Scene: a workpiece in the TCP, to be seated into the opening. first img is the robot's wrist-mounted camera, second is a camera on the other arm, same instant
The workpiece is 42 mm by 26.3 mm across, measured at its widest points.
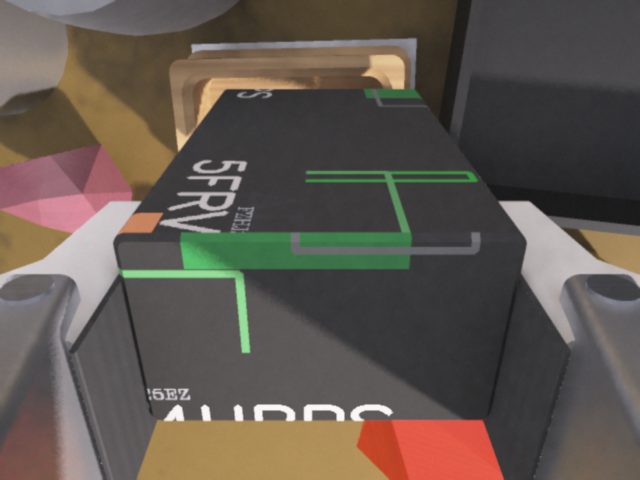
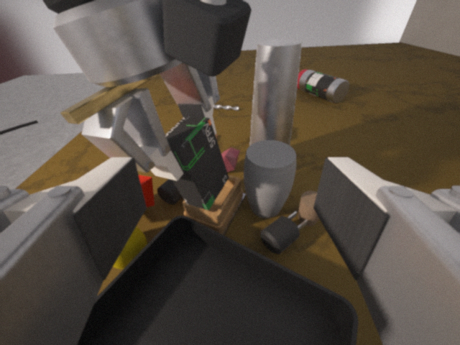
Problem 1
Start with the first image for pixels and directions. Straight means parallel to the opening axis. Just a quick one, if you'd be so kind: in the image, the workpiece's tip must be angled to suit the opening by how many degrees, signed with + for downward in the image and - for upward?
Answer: +8°

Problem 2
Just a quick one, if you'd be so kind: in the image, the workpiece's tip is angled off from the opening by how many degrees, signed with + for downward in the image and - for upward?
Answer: -8°

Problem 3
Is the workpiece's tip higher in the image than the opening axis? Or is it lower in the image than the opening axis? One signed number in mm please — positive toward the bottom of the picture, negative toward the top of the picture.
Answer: -1

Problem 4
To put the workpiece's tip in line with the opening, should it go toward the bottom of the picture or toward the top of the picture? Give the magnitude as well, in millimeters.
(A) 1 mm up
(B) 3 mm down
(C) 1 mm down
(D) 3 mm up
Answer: C

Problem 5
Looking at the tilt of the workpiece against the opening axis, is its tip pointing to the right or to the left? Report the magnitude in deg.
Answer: 7° left

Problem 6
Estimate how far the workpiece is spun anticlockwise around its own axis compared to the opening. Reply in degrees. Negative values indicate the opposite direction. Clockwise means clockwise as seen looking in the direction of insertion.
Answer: -2

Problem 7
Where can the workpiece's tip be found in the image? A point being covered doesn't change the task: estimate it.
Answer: (319, 147)

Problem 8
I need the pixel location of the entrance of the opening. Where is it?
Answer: (286, 144)

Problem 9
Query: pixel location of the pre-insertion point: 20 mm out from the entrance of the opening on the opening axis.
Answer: (268, 161)

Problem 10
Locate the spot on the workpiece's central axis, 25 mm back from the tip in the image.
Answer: (319, 190)

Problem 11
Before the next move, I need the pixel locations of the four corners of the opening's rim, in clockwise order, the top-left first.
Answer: (187, 79), (384, 75), (381, 206), (201, 203)

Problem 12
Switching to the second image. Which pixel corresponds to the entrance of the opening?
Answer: (213, 190)

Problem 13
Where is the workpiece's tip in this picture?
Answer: (208, 190)

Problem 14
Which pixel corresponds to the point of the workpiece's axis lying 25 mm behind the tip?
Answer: (200, 172)

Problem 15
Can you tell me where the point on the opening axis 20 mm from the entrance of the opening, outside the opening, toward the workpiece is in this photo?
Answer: (211, 175)

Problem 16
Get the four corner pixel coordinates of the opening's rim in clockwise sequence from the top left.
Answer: (211, 172), (236, 179), (216, 211), (187, 201)

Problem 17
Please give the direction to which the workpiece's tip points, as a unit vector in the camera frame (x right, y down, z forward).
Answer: [0.22, 0.71, 0.67]

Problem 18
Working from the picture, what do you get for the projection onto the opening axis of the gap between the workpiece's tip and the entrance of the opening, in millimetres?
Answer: 9

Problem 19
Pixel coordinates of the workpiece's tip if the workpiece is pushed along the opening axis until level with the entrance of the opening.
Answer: (209, 196)

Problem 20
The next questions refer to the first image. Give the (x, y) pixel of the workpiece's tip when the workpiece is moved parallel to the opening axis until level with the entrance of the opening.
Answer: (324, 140)
